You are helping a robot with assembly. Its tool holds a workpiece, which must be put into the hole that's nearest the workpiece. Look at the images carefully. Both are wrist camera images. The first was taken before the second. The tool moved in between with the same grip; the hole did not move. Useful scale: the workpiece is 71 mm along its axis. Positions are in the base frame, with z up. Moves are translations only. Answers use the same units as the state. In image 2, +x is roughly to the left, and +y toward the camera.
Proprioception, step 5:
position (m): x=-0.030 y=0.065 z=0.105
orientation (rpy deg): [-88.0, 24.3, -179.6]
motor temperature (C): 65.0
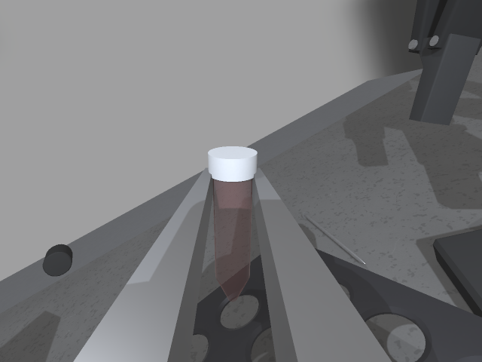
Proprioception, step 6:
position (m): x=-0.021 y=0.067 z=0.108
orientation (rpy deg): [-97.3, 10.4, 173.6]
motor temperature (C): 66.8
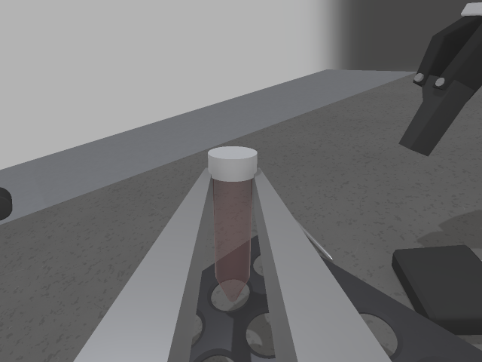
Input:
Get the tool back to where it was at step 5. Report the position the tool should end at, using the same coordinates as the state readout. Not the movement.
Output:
x=-0.030 y=0.065 z=0.105
